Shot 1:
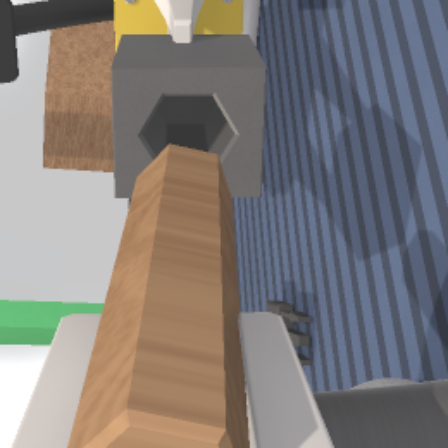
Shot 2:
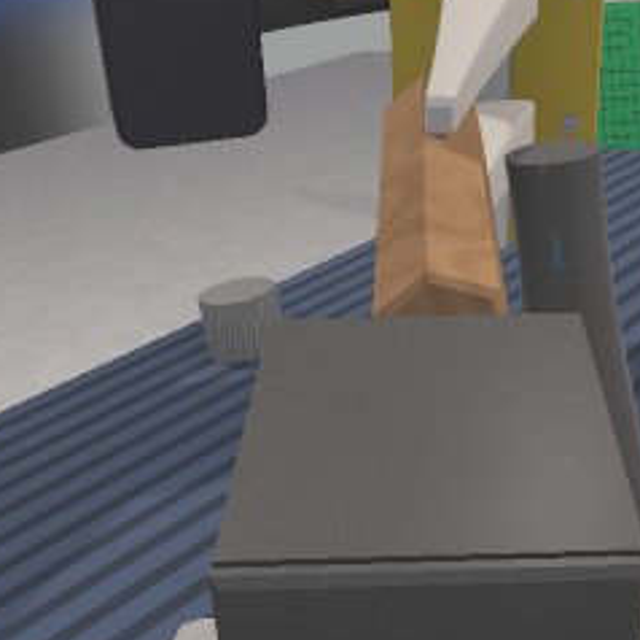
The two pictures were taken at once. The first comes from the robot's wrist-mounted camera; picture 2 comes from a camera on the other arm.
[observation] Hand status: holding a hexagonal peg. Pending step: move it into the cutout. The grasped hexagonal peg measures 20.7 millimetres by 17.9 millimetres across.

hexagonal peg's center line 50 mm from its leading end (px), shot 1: (172, 321)
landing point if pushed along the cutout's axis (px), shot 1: (182, 145)
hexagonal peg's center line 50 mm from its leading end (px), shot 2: (436, 187)
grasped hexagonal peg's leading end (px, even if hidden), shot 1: (184, 185)
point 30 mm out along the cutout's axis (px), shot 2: (425, 332)
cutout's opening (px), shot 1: (188, 135)
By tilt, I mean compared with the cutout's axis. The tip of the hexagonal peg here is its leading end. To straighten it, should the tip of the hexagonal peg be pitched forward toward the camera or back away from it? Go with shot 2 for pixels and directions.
The tip should be pitched forward toward the camera.
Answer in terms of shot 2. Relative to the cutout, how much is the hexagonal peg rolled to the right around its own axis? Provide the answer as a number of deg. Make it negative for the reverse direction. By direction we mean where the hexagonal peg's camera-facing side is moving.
-12.3
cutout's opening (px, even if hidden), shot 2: (428, 454)
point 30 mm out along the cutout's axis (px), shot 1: (192, 183)
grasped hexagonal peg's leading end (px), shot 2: (444, 338)
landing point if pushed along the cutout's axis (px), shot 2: (450, 443)
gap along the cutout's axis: 25.4 mm
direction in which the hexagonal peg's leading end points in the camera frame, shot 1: [0.04, -0.31, 0.95]
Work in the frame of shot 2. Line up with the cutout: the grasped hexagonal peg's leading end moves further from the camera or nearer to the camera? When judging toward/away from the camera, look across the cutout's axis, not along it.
further
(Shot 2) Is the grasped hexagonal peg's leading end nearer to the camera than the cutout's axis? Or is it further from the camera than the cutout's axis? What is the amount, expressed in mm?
nearer, 1.4 mm
